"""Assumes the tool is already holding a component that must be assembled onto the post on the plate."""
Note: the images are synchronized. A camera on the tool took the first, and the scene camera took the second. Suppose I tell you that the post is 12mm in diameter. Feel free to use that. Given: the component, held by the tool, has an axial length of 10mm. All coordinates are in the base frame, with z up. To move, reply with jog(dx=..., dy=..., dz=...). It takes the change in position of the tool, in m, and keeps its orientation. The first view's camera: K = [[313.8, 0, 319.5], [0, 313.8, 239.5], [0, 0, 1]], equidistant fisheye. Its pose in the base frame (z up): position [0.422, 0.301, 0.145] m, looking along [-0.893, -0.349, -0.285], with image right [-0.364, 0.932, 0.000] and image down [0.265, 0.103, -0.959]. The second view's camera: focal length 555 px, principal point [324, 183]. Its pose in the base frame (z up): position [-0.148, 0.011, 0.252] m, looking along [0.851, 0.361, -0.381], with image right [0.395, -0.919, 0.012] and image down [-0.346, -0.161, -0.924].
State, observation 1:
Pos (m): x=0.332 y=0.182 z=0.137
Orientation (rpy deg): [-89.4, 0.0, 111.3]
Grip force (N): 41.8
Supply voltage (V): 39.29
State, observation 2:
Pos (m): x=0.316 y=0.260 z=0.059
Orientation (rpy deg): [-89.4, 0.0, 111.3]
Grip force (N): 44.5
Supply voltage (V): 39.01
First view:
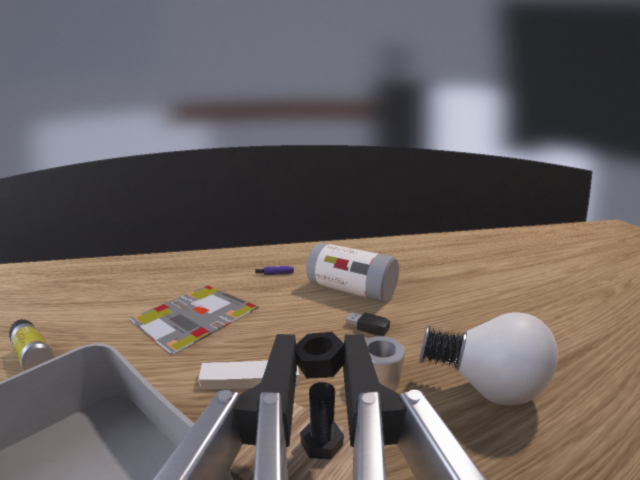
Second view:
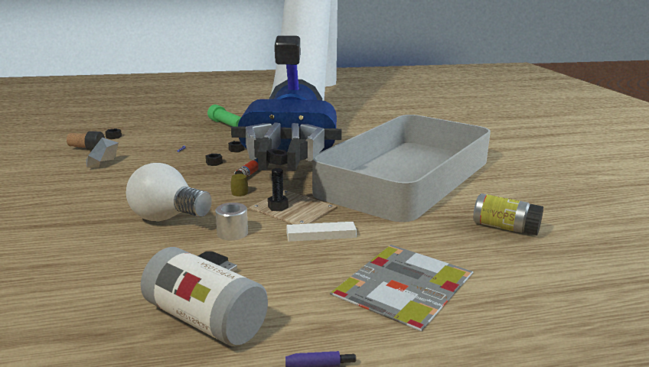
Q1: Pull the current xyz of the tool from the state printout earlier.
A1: x=0.316 y=0.260 z=0.059
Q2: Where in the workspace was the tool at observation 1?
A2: x=0.332 y=0.182 z=0.137
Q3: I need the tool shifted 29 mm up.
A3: jog(dx=0.000, dy=0.000, dz=0.029)
